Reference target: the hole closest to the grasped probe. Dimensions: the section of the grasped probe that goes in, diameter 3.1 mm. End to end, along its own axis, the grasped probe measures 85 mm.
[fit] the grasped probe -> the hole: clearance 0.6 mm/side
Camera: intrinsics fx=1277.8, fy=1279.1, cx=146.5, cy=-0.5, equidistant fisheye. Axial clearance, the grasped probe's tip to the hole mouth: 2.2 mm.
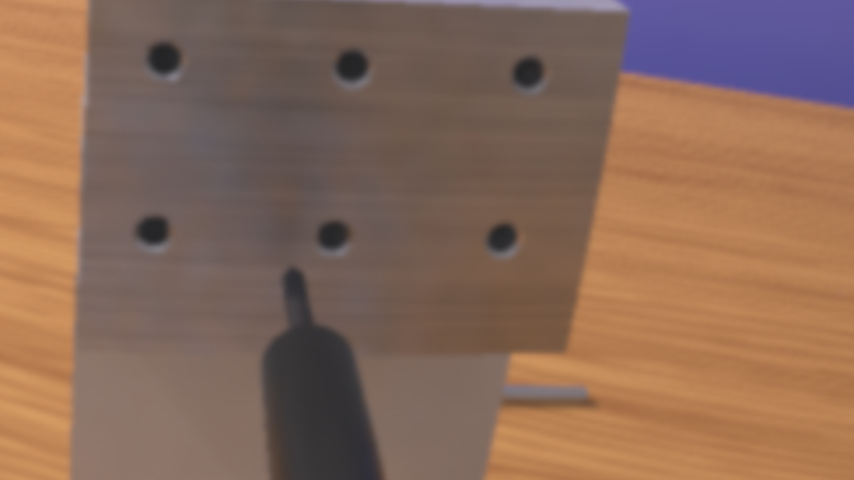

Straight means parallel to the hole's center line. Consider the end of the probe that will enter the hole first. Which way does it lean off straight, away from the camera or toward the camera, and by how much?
Away from the camera, 8°
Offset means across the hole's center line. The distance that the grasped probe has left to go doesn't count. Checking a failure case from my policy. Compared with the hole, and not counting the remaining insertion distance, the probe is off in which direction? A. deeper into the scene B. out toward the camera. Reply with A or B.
A
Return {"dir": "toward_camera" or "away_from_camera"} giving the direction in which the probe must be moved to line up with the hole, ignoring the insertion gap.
{"dir": "toward_camera"}
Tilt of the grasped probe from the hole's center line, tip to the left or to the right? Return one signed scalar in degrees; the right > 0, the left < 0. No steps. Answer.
2
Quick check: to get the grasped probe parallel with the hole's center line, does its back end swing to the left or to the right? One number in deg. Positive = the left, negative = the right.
-2
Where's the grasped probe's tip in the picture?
[291, 267]
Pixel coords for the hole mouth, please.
[333, 238]
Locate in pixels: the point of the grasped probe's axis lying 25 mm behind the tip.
[304, 342]
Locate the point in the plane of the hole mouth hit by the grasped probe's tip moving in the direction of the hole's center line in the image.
[289, 260]
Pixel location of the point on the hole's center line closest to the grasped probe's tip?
[336, 245]
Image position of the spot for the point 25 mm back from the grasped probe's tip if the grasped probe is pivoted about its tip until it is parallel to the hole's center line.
[318, 364]
